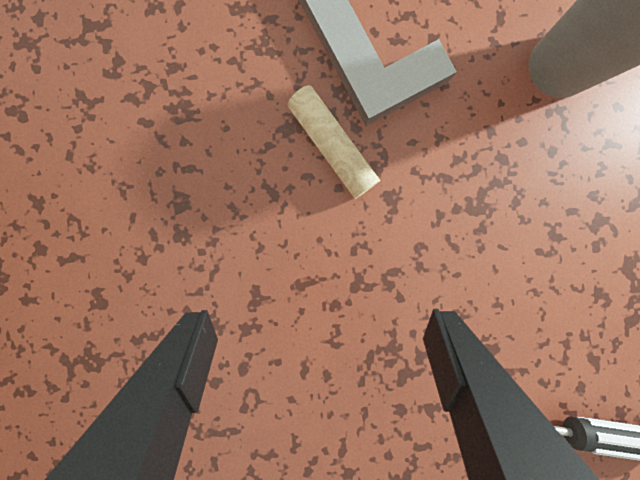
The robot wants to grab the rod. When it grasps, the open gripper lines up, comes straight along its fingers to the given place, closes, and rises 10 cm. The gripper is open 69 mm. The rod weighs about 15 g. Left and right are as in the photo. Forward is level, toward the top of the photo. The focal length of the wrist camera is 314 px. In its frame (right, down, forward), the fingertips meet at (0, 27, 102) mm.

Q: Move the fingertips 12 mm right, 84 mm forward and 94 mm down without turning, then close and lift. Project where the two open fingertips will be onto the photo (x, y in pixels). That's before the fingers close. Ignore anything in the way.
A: (283, 150) and (394, 149)

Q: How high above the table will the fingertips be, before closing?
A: 23 mm

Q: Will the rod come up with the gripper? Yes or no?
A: No
